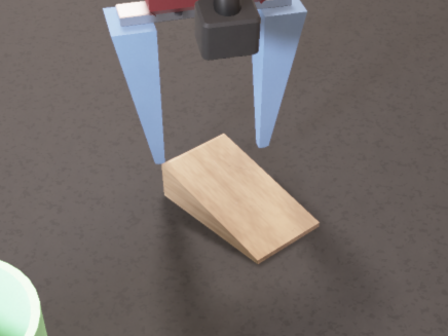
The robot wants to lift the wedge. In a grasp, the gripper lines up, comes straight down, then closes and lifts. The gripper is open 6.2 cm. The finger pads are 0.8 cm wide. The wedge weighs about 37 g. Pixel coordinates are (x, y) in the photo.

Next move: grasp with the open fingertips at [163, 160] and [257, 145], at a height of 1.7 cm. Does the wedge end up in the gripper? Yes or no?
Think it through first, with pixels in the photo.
Way in: clear.
The fingers overlap it by 0.7 cm from their tips.
They meet a corner or a slope.
That's too steep for friction to hold.
Answer: No
